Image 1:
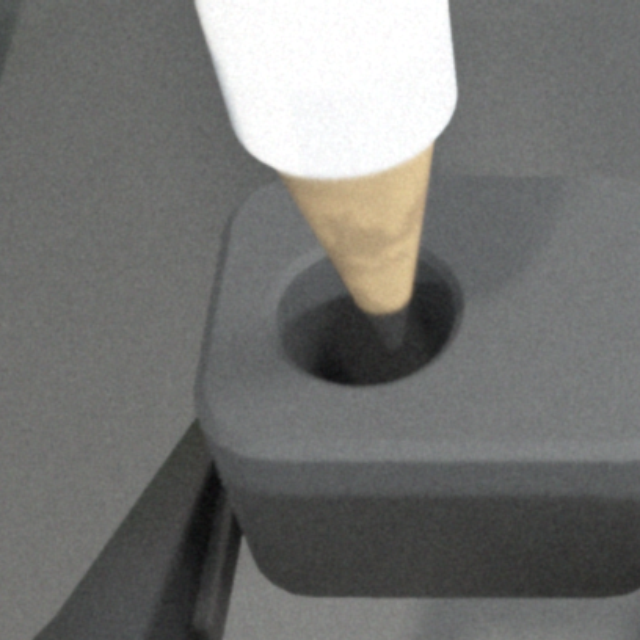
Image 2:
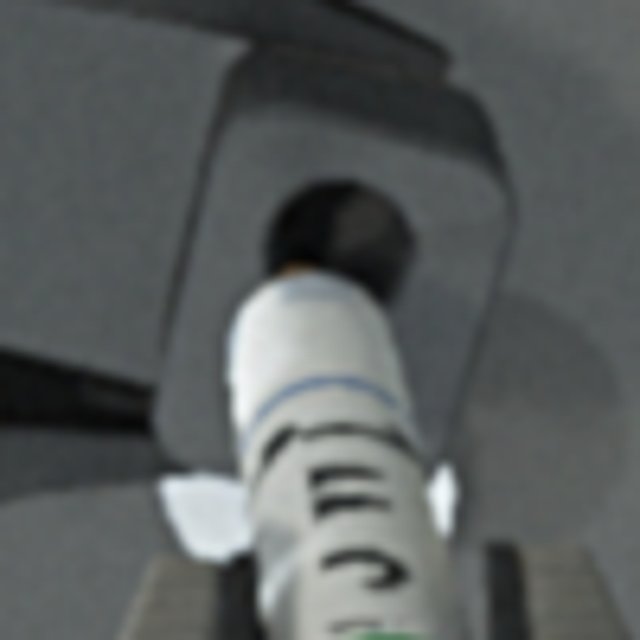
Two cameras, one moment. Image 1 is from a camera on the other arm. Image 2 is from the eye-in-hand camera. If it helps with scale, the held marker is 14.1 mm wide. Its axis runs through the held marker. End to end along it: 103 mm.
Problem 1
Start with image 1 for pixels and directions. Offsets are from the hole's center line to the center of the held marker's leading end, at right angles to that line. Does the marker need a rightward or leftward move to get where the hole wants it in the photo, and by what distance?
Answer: Leftward, 1.8 mm
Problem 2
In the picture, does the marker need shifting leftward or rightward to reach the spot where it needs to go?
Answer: It needs shifting leftward.
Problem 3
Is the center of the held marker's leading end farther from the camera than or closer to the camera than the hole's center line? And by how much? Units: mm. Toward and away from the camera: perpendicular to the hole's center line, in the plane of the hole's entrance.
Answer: closer, 4.2 mm
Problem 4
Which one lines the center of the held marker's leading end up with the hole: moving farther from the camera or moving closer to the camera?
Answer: farther
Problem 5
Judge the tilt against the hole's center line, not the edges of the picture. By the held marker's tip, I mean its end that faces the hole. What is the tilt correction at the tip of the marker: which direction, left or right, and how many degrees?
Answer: Left, 2°
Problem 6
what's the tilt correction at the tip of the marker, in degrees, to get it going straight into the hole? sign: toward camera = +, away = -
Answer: -2°
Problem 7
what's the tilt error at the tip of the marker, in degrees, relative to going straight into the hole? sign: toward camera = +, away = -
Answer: +2°
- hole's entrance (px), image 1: (364, 308)
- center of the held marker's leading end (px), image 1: (393, 342)
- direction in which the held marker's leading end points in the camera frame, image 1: [0.04, 0.57, 0.82]
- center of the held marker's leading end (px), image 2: (297, 269)
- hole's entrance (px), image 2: (341, 253)
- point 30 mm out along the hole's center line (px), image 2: (353, 371)
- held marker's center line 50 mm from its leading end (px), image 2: (332, 465)
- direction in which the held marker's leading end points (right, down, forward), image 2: [-0.17, -0.47, 0.87]
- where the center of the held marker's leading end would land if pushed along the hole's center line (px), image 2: (297, 267)
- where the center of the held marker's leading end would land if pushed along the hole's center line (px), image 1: (393, 346)
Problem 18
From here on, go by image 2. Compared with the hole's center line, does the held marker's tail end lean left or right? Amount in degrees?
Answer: right, 2°
